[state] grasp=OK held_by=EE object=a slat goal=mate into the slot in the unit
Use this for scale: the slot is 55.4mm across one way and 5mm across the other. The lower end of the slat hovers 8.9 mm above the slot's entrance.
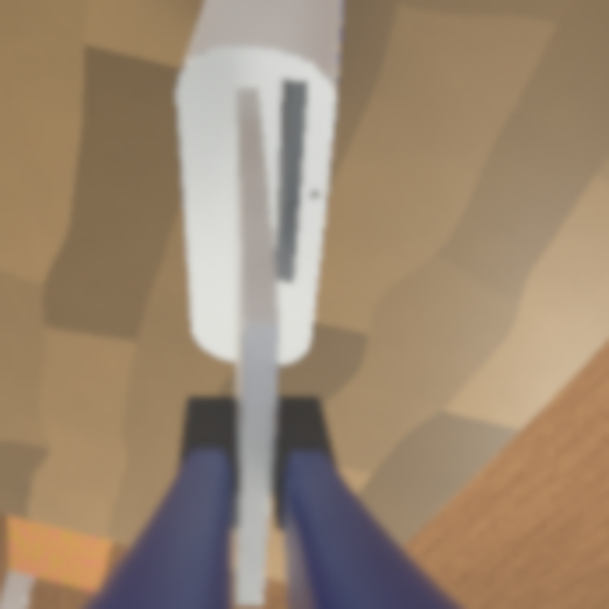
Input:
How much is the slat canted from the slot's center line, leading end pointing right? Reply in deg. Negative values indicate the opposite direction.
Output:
-6.6

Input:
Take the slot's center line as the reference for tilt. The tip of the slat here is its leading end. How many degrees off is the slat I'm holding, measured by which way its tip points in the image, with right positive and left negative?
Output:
-6.6°

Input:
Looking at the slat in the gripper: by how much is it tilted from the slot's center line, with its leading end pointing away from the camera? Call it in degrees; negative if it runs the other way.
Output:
13.5

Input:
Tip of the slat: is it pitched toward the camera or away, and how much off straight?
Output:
Away, 13.5°
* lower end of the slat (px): (246, 214)
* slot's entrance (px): (289, 191)
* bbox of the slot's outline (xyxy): [273, 78, 308, 283]
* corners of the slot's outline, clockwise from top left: (281, 78), (308, 81), (294, 283), (273, 281)
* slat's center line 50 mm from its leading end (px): (252, 375)
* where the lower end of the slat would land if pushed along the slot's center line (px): (251, 186)
